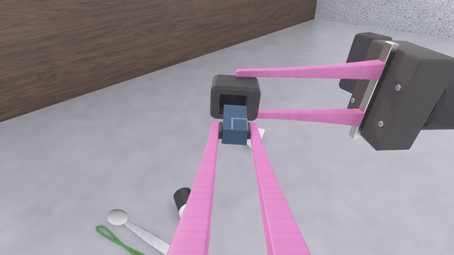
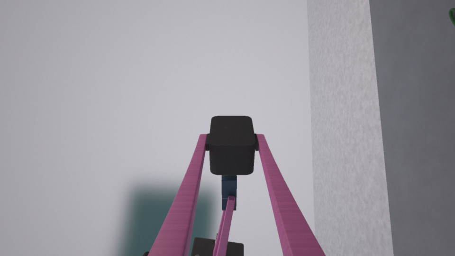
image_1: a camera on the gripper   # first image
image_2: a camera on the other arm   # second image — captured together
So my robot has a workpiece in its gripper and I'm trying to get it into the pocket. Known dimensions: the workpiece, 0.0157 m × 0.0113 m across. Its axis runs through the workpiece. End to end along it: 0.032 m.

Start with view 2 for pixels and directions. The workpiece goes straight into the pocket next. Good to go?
Yes. It's lined up and straight, so guide it straight in.
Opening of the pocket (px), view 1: (233, 105)
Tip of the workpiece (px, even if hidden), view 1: (234, 111)
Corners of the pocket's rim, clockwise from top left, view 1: (219, 93), (248, 95), (246, 115), (218, 114)
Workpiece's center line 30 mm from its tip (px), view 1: (234, 135)
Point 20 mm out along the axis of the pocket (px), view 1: (233, 118)
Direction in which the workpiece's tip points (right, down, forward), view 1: [0.02, -0.54, 0.84]
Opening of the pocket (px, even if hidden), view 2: (231, 158)
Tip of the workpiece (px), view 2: (229, 172)
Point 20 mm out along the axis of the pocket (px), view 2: (231, 178)
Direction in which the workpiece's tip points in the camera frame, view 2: [0.00, -0.86, -0.52]
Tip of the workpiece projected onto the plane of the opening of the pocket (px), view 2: (229, 158)
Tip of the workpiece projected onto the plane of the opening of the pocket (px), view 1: (234, 103)
